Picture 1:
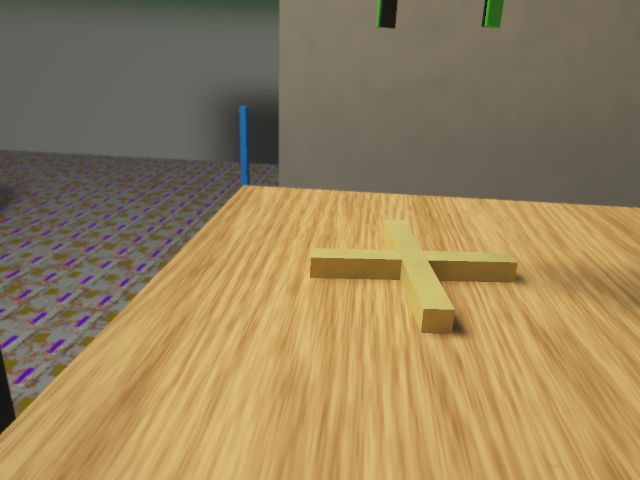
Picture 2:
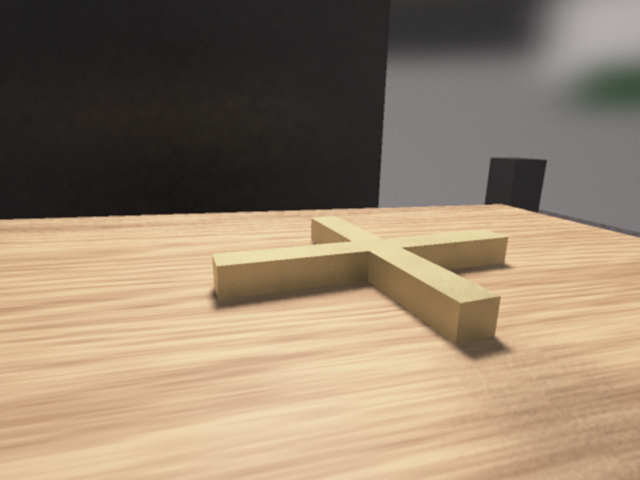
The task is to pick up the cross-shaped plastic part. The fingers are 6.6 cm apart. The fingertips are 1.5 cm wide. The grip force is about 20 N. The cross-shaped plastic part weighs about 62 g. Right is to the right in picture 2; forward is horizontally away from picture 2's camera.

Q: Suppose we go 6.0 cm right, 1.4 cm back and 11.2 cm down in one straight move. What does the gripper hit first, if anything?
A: Nothing
